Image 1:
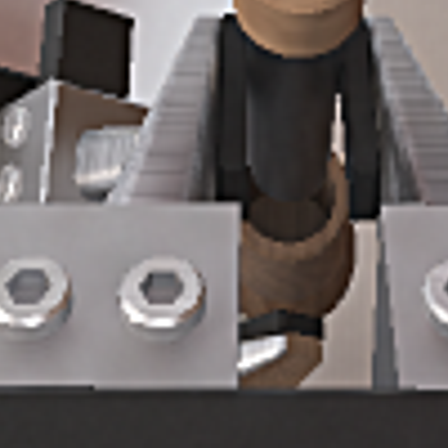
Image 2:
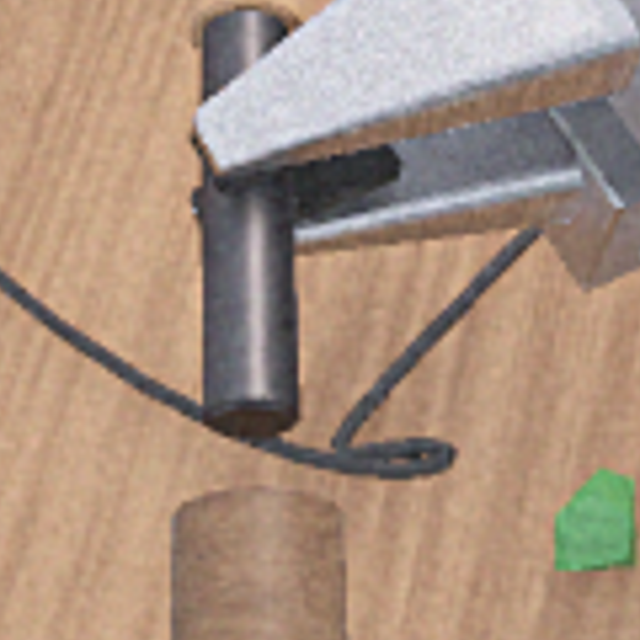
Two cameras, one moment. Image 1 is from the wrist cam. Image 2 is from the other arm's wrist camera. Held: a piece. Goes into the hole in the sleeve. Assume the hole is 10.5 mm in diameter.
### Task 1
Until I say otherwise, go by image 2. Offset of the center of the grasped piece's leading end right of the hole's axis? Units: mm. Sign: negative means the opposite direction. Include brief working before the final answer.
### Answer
Leading end at (251, 424), hole at (257, 515)
Gap along the axis ≈ 7.9 mm
Pushed straight in, it lands at (252, 515)
Its miss has a component of 5.3 px left
Scale that way ≈ 12.43 px/mm
Offset = 5.3 / 12.43 = 0.4 mm
So: -0.4
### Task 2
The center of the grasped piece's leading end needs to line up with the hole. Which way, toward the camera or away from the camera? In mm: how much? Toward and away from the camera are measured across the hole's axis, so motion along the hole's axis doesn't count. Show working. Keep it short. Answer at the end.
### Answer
Image 2: leading end at (251, 424), hole at (257, 515)
Image 1: leading end at (289, 163), hole at (287, 193)
Let g be the gap along the axis, d the offset away from image 2's camera, and s the offset to the right in image 2
s ≈ -0.4 mm
In image 2 it looks 7.4 mm out along the axis: 0.94 g - 0.34 d = 7.4
In image 1 it looks 0.1 mm across the axis (right is positive): 1.0 d + 0.03 s = 0.1
Solving: g = 7.9 mm, d = 0.1 mm
So: 0.1 mm toward
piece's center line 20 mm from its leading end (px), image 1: (293, 87)
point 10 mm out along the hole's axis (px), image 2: (256, 401)
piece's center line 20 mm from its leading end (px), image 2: (248, 214)
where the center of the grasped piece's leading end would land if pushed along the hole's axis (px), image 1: (288, 189)
